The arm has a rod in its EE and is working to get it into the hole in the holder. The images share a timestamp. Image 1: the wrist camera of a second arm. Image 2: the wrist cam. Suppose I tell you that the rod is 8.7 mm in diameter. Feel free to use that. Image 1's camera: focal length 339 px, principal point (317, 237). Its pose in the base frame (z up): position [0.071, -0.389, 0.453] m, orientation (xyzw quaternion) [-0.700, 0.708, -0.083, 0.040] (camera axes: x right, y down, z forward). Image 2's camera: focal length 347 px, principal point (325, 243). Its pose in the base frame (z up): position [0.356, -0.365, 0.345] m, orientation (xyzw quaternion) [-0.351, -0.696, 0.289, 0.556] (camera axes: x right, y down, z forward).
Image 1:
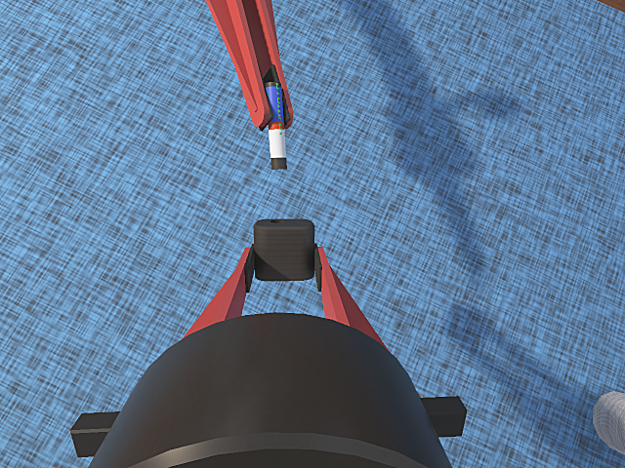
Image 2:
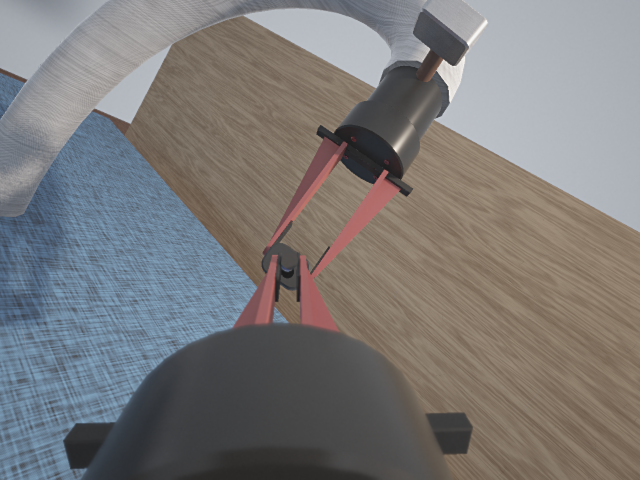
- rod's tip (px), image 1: (279, 169)
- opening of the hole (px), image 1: (278, 221)
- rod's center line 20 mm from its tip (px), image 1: (276, 132)
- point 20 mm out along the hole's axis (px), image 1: (277, 187)
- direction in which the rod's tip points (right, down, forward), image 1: [0.05, 0.98, 0.21]
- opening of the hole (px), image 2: (287, 271)
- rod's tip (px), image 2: (287, 264)
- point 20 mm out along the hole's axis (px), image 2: (287, 269)
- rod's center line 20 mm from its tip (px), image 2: (288, 263)
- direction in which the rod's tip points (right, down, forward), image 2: [-0.13, 0.11, 0.99]
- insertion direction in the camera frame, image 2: [-0.10, 0.17, 0.98]
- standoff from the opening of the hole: 30.1 mm
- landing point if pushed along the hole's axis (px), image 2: (287, 269)
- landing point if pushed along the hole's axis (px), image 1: (280, 221)
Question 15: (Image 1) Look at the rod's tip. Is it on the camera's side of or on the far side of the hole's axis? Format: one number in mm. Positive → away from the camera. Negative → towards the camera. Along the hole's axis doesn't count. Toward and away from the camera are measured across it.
-1.4
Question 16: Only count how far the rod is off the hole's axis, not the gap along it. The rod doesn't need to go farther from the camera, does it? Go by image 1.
Yes, it does.
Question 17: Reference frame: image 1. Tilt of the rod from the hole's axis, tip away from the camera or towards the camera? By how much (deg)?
2° towards
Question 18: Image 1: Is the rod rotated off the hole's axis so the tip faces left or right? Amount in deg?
3° right
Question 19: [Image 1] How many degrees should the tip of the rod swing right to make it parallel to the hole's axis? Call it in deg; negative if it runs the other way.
-3
